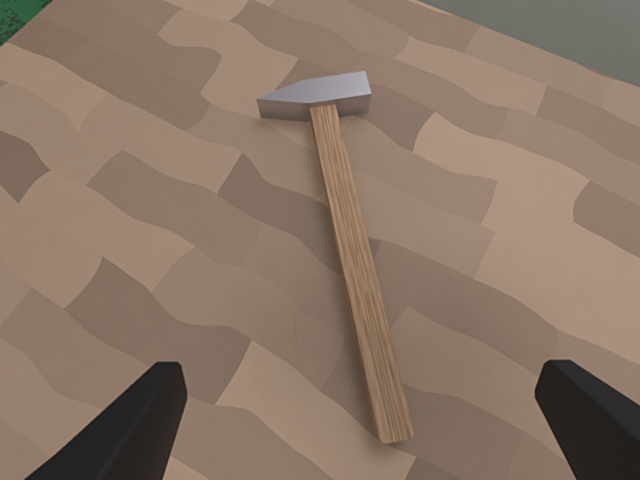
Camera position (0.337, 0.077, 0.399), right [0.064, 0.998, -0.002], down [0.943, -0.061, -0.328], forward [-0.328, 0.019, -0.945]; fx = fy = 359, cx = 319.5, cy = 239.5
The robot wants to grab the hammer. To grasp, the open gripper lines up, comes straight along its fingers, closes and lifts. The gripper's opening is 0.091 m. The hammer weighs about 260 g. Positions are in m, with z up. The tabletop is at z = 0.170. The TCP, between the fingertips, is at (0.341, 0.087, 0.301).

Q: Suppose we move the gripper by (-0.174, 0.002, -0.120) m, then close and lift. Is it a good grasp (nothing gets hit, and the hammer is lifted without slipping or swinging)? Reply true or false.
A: true

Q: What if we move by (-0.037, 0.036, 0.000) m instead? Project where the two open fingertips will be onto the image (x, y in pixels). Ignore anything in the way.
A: (315, 234) and (626, 233)

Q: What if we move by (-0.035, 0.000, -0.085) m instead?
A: (248, 300) and (425, 299)

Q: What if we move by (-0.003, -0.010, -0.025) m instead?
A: (181, 369) and (460, 368)

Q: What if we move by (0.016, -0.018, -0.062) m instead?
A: (193, 417) and (418, 416)

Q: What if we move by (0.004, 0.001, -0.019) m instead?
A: (209, 390) and (509, 389)
